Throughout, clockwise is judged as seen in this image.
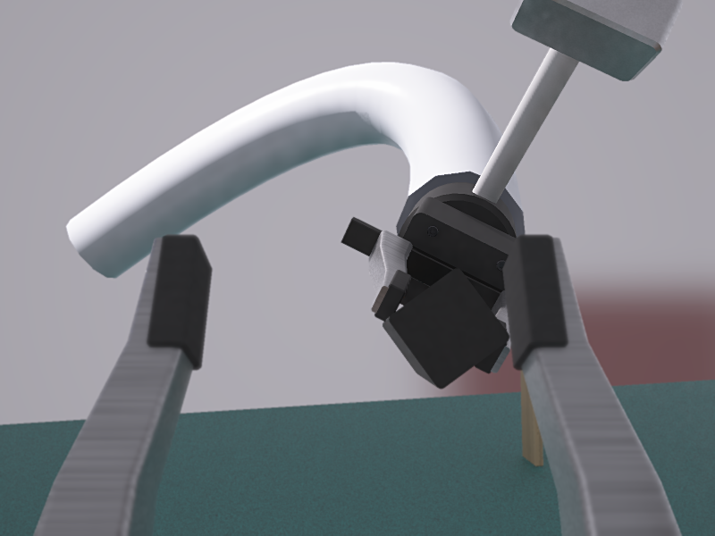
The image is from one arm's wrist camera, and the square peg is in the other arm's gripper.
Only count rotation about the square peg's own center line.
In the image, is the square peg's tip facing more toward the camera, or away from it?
toward
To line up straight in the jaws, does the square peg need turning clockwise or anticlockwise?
anticlockwise
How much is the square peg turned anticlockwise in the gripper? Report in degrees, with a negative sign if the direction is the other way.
-27
